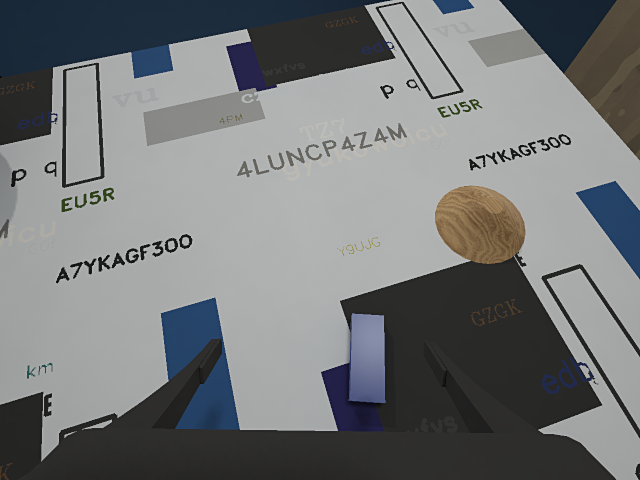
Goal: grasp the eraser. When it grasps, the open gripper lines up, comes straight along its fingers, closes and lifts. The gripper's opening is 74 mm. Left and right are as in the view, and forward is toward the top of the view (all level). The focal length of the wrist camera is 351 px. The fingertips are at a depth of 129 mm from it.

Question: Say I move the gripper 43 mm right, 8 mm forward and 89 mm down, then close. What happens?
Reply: It's held firmly, and lifts cleanly.
